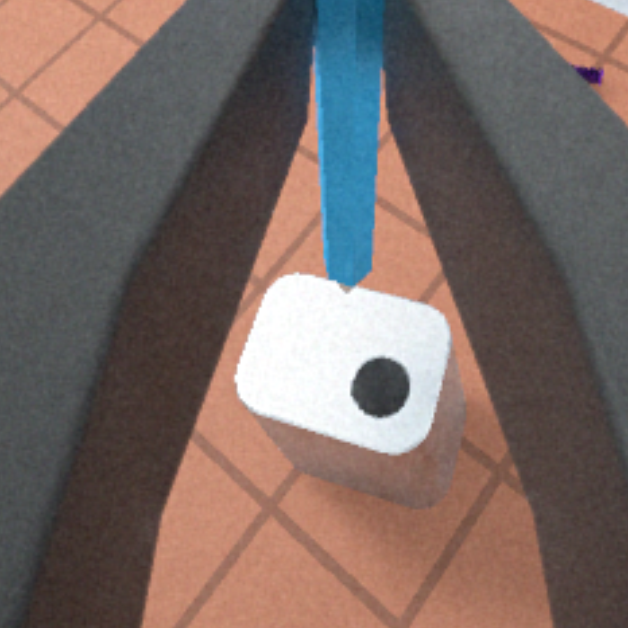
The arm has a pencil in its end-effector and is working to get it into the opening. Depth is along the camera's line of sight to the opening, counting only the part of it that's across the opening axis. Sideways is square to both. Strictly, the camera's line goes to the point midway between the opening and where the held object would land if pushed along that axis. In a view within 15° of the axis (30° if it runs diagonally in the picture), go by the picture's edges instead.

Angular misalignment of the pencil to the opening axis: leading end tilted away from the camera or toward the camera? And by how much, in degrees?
Away, 4.3 degrees
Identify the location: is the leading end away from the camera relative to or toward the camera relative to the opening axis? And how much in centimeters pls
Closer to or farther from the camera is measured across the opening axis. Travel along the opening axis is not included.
Away, 1.29 cm
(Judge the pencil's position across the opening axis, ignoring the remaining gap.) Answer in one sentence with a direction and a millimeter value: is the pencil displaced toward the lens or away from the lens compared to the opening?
It is displaced 12.9 mm away from the lens.
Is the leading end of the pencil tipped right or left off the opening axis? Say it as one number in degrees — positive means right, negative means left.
-8.3
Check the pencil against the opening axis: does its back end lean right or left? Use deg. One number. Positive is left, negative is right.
-8.3
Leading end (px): (347, 291)
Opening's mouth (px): (380, 386)
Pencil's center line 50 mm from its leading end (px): (347, 179)
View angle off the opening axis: 18.8 degrees
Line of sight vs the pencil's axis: 21.6 degrees
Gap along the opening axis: 2.35 cm
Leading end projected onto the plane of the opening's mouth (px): (363, 331)
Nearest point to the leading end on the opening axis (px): (365, 349)
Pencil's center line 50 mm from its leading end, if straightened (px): (300, 177)
